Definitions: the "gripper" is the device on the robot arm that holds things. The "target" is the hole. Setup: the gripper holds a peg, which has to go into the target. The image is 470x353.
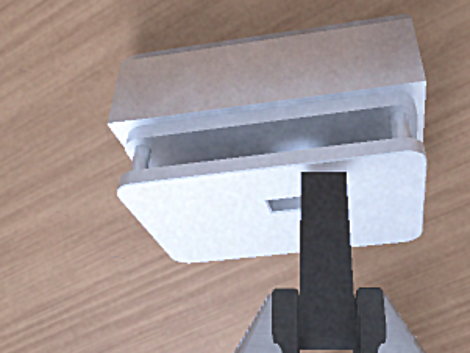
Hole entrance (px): (290, 205)
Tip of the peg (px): (323, 179)
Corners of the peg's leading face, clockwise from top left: (300, 171), (346, 171), (344, 187), (300, 187)
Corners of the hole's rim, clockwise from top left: (267, 201), (309, 196), (313, 208), (272, 213)
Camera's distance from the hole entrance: 15.8 cm
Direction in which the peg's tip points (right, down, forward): [0.02, -0.76, 0.65]
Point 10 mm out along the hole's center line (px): (291, 235)
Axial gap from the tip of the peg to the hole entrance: 4 mm
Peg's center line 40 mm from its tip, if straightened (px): (333, 331)
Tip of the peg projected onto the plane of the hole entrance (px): (322, 167)
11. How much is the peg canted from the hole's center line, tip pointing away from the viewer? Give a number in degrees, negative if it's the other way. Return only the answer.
7
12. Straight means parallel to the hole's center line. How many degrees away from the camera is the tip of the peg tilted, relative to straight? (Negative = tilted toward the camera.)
7°
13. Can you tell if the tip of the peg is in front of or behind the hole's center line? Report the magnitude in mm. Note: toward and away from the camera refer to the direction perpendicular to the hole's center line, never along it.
In front, 19 mm
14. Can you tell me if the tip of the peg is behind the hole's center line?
No
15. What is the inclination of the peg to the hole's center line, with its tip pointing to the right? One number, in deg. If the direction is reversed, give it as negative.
2
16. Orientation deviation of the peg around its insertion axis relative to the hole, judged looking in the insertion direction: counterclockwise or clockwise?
clockwise
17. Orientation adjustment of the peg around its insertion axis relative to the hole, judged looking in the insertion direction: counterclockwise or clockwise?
counterclockwise
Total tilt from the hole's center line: 7 deg
